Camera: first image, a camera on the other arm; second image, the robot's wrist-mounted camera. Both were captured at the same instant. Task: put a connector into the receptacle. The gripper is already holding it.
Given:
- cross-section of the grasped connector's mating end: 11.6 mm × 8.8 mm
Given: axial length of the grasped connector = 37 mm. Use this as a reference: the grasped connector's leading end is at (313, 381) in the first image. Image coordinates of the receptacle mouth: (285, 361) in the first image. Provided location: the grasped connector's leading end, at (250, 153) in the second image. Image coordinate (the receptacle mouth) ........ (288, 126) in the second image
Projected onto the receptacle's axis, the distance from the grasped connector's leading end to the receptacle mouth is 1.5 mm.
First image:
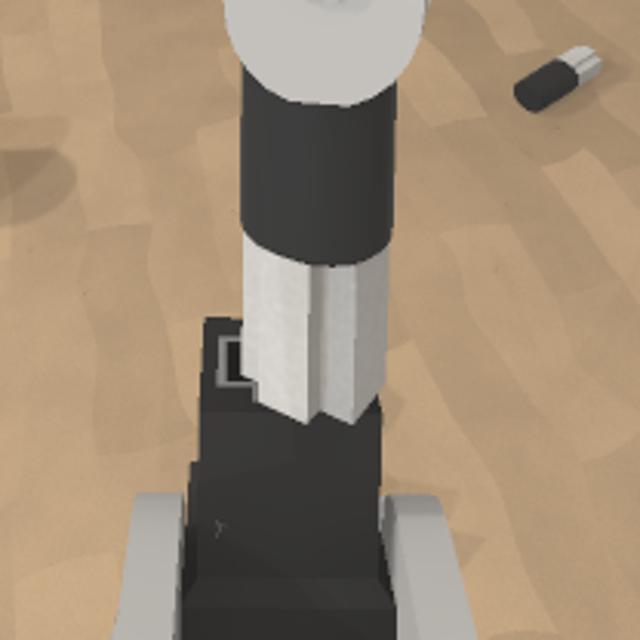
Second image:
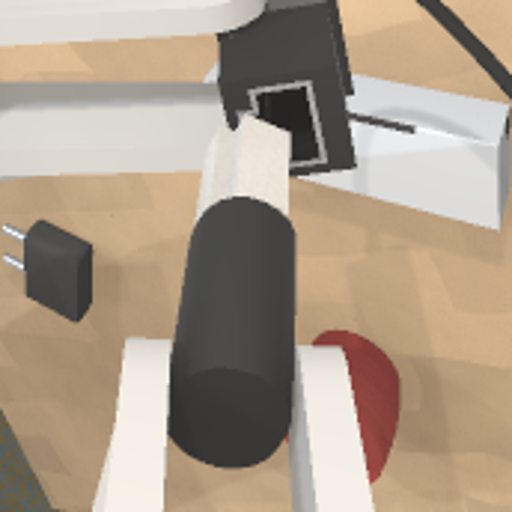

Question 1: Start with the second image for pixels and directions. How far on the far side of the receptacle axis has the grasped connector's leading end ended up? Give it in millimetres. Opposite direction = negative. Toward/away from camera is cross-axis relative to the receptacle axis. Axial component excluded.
+3.1
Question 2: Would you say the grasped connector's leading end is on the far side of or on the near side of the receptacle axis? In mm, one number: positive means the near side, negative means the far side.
-3.1
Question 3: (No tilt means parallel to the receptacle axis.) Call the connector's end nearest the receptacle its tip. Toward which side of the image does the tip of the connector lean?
Right
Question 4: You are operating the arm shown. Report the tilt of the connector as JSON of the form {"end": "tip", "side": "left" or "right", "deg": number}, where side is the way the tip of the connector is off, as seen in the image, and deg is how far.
{"end": "tip", "side": "right", "deg": 3.8}
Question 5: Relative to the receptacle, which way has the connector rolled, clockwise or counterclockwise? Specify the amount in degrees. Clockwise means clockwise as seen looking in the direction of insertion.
34.8 degrees clockwise
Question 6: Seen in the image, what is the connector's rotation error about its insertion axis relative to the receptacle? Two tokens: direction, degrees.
clockwise 34.8
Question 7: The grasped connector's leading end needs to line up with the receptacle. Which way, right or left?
Right
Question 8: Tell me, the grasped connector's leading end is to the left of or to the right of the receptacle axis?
Left
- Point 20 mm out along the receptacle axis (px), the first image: (288, 165)
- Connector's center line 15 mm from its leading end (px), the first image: (315, 230)
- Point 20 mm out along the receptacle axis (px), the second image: (296, 241)
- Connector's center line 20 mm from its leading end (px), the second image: (239, 273)
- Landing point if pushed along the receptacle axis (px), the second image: (250, 145)
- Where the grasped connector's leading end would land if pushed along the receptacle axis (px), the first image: (313, 397)
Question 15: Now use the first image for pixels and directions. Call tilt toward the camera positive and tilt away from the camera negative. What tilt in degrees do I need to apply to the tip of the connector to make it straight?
+3.8°
